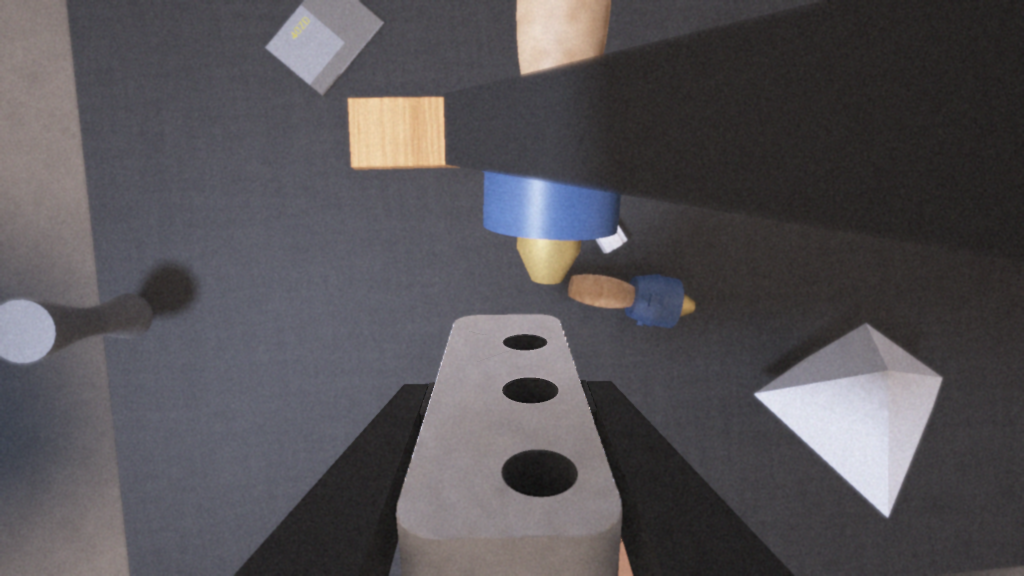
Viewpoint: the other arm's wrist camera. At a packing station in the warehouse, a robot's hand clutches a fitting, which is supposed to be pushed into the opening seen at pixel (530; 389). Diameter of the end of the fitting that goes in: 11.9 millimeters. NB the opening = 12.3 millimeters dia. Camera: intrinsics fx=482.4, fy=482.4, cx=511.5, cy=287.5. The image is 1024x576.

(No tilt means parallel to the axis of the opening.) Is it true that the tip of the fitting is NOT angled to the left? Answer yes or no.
no
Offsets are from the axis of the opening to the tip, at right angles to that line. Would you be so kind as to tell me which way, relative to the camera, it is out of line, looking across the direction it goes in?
Toward the camera
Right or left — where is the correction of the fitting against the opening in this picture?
Left
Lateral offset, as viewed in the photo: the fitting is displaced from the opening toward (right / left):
Right
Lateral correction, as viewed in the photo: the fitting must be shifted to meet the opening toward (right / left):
Left
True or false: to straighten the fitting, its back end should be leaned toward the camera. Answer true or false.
false
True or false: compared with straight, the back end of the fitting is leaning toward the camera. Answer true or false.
true
